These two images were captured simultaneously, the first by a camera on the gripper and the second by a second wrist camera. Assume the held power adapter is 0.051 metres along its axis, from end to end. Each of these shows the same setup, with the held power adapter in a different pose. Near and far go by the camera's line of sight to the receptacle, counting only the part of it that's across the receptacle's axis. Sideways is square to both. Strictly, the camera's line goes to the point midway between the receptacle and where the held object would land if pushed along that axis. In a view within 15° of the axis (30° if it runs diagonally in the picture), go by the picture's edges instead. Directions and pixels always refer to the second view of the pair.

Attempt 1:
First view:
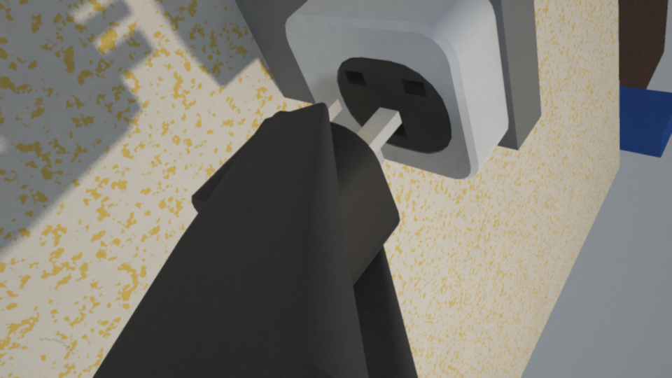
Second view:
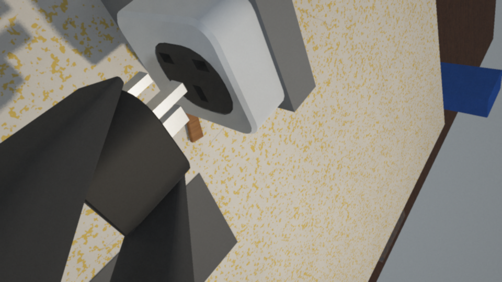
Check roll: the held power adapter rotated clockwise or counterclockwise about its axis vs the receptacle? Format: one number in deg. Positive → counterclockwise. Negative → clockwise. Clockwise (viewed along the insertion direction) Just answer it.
0
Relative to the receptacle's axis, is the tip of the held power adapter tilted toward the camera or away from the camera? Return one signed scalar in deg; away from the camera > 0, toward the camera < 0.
0

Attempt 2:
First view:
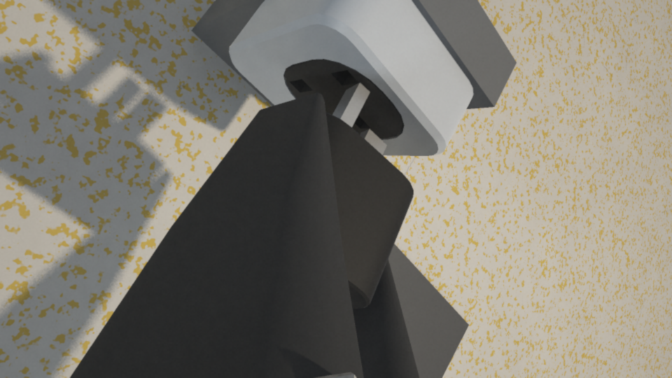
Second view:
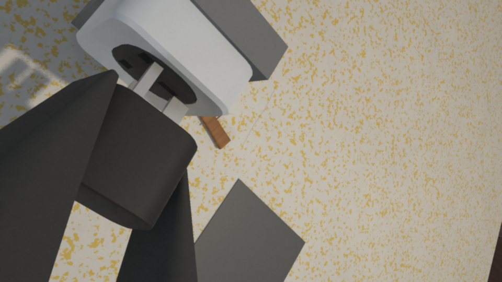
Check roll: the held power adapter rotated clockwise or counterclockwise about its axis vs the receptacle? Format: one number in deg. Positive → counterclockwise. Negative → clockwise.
9
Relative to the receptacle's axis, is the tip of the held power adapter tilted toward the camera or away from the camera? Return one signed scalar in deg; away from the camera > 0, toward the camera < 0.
10

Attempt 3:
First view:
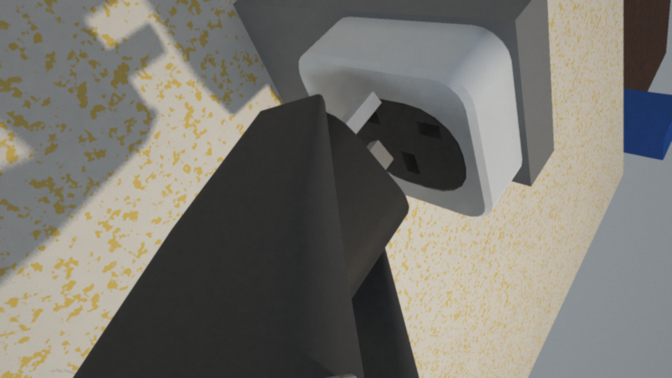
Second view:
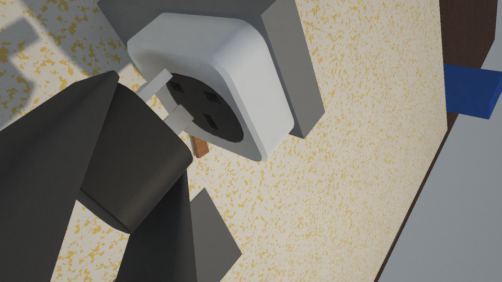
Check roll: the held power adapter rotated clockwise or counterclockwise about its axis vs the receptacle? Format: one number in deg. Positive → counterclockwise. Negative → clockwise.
26
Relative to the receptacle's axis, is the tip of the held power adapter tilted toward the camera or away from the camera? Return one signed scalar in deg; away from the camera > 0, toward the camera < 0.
4
